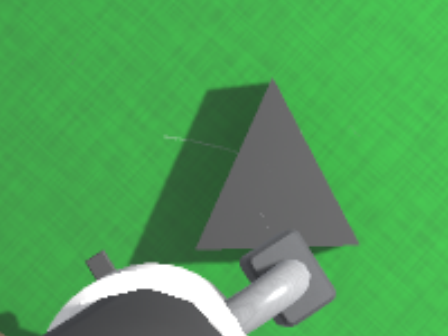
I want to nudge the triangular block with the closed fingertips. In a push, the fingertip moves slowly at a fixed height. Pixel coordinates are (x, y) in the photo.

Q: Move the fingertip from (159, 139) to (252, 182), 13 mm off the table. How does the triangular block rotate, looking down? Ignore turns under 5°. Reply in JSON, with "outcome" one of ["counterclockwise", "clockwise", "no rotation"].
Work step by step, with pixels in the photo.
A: In the photo, it goes mostly right.
The center of mass is at (275, 190).
The push's line passes through the center of mass.
Pushing right, through the center of mass, slides it with almost no turn.
Answer: {"outcome": "no rotation"}
